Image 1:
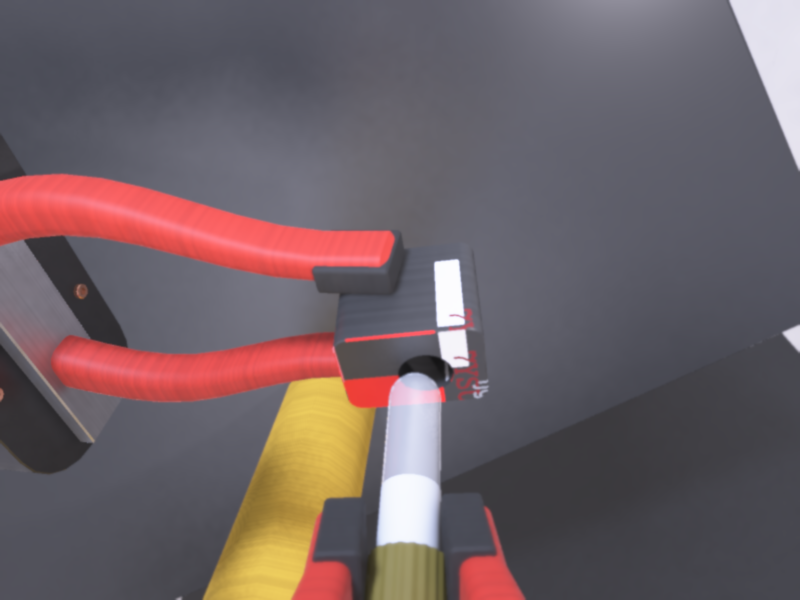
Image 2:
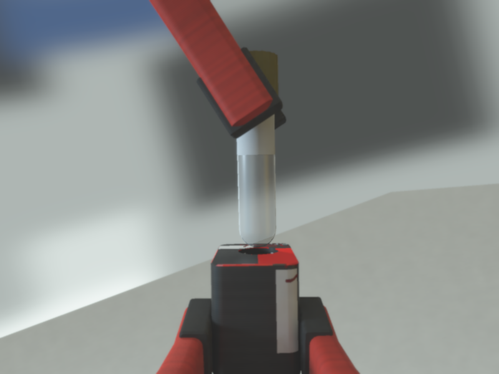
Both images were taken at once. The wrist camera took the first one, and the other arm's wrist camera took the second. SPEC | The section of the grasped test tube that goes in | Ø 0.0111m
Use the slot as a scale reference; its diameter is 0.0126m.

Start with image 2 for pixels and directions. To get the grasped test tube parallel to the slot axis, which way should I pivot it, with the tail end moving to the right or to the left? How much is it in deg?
0°
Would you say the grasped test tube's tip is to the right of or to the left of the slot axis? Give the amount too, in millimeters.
Left, 0.1 mm
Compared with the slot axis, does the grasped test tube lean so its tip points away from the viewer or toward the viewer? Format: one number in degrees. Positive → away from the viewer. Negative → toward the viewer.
3
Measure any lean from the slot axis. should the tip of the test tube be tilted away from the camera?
no
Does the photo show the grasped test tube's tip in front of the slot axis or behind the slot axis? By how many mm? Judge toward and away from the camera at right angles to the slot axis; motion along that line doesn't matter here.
In front, 2.2 mm
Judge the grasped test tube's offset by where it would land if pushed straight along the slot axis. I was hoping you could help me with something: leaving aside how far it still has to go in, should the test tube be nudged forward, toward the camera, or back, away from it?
back
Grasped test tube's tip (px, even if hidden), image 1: (416, 380)
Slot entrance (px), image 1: (425, 374)
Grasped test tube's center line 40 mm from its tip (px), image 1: (407, 554)
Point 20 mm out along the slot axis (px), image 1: (427, 449)
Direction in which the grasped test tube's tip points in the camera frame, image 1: [0.05, -0.67, 0.74]
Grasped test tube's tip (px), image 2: (258, 246)
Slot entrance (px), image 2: (258, 250)
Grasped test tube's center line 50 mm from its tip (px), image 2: (254, 77)
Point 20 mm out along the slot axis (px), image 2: (257, 185)
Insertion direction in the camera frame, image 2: [0.02, 1.00, 0.02]
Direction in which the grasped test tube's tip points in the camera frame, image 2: [0.02, 1.00, 0.07]
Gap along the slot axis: 1.6 mm
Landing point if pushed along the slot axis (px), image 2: (258, 252)
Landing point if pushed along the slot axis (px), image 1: (415, 374)
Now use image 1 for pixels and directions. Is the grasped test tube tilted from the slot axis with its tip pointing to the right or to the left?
Right
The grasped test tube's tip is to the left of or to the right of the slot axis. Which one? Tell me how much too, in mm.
Left, 2.2 mm
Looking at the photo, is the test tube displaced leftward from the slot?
Yes
